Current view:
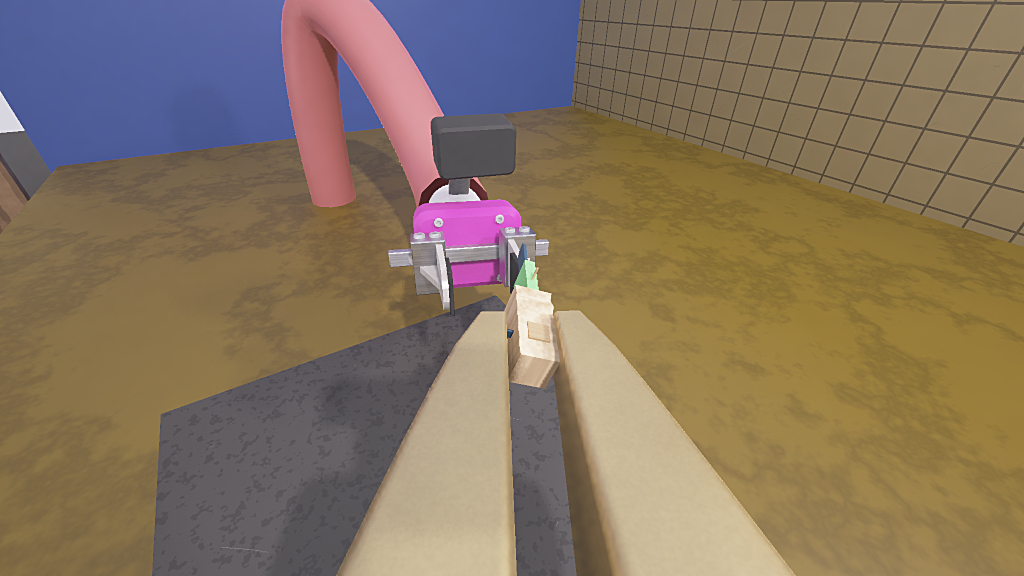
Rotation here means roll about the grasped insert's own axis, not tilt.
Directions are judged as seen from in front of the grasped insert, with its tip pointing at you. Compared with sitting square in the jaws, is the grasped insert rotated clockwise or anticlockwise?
anticlockwise

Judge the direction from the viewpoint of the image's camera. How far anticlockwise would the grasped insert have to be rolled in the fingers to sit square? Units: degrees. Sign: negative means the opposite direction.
17.8

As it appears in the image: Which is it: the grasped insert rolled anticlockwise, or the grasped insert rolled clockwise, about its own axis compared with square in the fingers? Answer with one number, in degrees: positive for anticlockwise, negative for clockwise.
-17.8

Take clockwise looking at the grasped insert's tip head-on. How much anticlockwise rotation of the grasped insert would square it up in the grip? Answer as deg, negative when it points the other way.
-17.8
